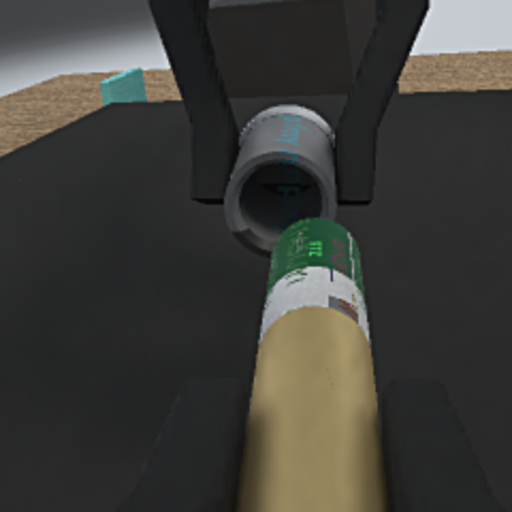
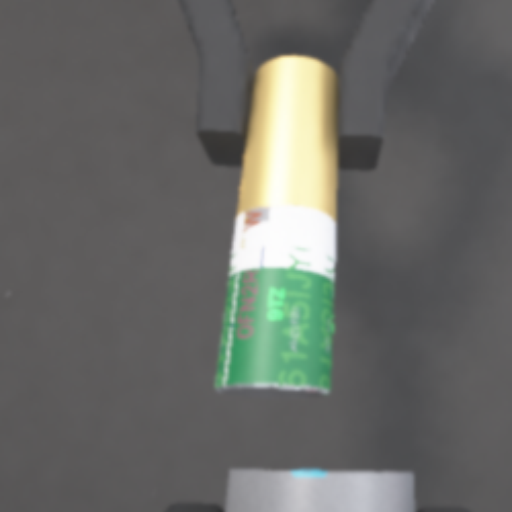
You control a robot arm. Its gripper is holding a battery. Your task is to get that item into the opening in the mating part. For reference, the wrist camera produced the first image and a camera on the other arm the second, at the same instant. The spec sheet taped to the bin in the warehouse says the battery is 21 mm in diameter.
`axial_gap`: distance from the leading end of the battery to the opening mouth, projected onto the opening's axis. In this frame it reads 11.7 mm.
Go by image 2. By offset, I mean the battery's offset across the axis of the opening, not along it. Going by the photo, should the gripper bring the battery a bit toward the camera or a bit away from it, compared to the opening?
A bit toward the camera, 8 mm.
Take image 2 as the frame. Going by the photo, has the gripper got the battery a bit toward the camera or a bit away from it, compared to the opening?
A bit away from the camera, 8 mm.
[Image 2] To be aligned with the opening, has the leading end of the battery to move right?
Yes
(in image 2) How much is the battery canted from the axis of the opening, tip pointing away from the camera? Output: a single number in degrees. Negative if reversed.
0
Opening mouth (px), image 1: (280, 205)
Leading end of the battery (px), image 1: (315, 258)
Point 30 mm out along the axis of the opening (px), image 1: (270, 275)
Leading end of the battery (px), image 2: (273, 393)
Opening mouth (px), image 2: (321, 470)
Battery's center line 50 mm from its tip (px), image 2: (292, 151)
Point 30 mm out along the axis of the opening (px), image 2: (328, 282)
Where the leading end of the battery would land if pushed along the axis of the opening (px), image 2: (267, 469)
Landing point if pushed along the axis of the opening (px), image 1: (316, 233)
